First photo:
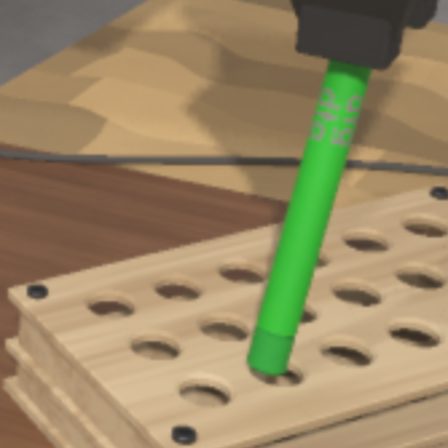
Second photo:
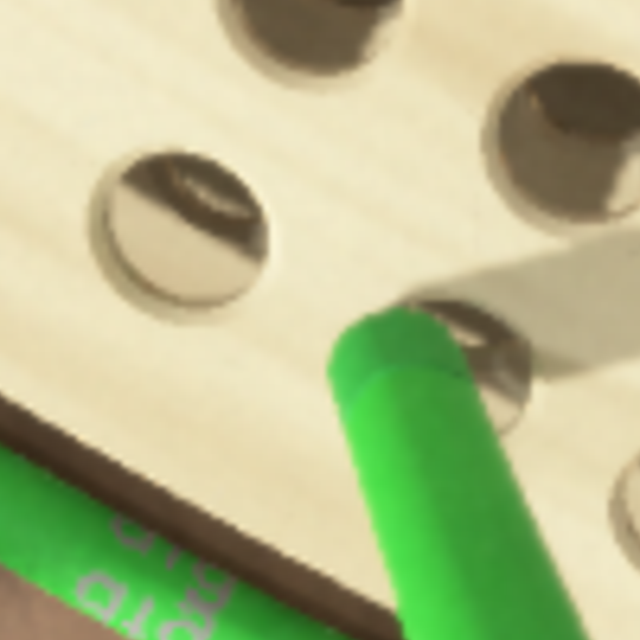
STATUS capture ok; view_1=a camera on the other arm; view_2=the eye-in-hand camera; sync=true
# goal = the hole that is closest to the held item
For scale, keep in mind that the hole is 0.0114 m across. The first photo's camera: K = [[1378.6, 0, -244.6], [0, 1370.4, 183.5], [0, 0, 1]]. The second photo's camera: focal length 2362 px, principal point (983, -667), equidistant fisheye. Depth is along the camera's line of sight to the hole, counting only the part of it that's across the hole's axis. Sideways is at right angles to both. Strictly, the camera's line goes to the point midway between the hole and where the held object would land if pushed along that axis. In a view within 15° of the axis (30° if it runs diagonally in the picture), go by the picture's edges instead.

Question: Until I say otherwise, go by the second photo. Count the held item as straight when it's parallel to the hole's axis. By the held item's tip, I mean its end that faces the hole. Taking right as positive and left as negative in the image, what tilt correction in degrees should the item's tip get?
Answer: 16°

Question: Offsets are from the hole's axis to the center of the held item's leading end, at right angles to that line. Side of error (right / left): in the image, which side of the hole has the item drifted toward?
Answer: Left

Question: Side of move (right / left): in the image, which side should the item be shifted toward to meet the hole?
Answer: Right

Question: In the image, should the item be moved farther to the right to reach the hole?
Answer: Yes
